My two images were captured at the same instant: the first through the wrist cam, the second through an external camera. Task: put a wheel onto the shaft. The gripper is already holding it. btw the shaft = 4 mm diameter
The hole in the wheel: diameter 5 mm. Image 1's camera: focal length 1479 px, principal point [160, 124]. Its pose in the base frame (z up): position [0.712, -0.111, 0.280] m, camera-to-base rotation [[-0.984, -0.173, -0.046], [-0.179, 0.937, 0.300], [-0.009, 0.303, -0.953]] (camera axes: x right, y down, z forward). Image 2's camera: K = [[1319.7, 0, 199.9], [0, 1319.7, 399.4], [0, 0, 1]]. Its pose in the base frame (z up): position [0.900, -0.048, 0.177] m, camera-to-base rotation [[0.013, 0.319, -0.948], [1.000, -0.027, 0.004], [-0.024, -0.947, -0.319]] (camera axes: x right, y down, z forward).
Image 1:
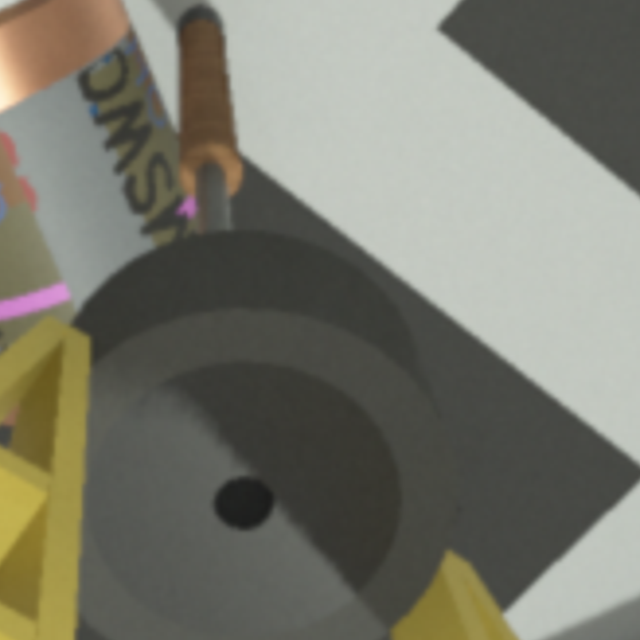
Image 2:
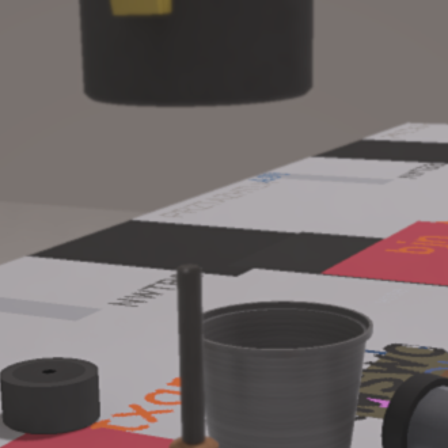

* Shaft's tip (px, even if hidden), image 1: [216, 265]
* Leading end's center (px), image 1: [237, 400]
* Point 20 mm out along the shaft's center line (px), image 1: [222, 346]
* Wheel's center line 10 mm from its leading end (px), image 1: [240, 456]
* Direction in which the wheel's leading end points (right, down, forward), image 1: [0.02, -0.30, 0.95]
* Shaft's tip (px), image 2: [188, 266]
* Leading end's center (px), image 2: [198, 94]
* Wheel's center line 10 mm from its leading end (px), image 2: [196, 26]
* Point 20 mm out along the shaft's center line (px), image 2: [185, 138]
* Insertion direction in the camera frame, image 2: [0.02, 0.95, 0.32]
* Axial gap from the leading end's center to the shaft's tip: 26.4 mm
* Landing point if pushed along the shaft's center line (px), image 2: [202, 263]
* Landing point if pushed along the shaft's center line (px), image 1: [227, 285]
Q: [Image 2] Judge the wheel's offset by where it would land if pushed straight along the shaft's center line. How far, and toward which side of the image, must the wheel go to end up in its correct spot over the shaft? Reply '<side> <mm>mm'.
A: left 2.2mm
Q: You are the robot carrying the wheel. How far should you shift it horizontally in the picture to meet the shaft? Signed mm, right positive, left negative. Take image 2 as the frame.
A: -2.2 mm
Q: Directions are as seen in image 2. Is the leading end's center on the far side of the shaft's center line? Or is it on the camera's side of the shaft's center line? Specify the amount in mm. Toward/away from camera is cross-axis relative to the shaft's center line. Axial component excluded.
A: 1.6 mm to the far side
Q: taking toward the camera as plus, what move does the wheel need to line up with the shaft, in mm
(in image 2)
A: +1.6 mm
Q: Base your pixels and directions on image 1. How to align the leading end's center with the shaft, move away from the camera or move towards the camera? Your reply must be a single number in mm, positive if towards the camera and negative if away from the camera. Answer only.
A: +2.5
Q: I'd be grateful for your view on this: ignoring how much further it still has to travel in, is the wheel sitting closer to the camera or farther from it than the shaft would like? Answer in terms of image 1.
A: farther
